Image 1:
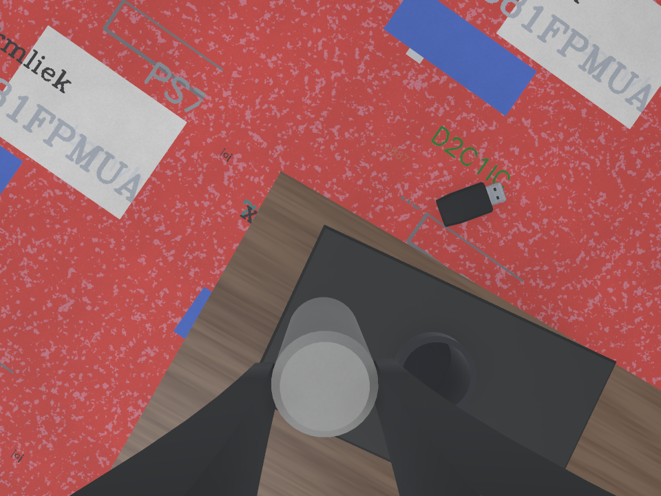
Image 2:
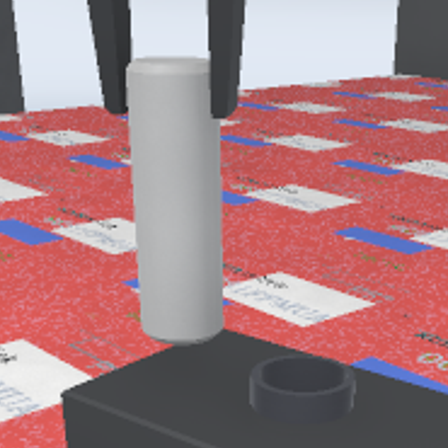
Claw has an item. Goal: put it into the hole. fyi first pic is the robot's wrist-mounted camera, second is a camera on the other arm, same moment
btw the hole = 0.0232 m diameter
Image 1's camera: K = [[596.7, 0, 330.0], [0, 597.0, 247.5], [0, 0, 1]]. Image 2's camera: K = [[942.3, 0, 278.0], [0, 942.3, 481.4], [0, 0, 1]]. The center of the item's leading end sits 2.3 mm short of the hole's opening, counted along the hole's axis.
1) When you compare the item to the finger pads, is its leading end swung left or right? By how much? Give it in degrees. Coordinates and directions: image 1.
0°

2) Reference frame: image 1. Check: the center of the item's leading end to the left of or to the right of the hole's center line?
Left

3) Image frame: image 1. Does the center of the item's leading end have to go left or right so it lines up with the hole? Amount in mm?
Right, 37.6 mm

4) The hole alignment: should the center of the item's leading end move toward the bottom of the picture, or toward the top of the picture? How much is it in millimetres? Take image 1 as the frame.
Down, 15.7 mm

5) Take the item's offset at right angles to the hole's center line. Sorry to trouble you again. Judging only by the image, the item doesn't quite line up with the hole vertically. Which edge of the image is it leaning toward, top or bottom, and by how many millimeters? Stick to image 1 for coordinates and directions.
Top, 15.7 mm

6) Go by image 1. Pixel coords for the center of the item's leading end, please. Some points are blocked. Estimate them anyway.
(323, 331)

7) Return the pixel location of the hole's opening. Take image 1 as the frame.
(436, 376)

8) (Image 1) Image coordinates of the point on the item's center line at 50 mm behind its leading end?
(324, 365)

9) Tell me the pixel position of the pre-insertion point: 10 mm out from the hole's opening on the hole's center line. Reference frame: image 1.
(442, 384)

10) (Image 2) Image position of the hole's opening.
(302, 374)

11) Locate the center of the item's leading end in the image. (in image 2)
(182, 332)

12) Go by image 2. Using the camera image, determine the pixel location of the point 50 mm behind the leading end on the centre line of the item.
(175, 146)

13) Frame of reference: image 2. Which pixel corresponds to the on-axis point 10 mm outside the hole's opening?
(303, 338)

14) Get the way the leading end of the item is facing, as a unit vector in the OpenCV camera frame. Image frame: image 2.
[-0.01, 0.87, 0.49]

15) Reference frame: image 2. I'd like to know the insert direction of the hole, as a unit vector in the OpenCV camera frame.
[-0.01, 0.87, 0.49]

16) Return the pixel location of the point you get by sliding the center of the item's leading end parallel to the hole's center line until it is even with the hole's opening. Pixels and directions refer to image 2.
(183, 340)

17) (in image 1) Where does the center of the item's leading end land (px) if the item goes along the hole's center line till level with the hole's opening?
(323, 330)
